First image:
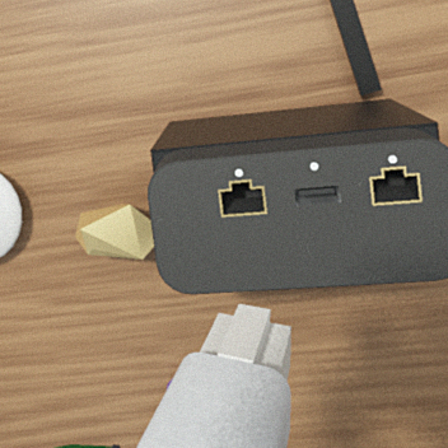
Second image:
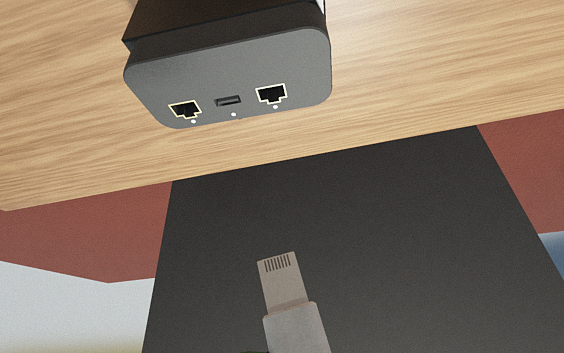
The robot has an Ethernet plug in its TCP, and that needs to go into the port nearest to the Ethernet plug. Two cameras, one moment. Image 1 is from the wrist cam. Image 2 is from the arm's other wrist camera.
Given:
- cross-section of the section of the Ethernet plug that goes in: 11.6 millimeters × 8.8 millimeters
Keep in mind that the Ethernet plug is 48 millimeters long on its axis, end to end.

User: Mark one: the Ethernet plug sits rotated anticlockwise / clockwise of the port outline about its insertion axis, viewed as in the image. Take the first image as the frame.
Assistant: clockwise

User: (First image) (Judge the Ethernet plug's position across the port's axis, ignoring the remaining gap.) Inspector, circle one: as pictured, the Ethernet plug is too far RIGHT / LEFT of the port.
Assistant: Right

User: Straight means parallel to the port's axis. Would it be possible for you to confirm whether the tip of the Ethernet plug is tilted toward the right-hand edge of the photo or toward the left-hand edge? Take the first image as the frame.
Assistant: It is tilted toward the right-hand edge.
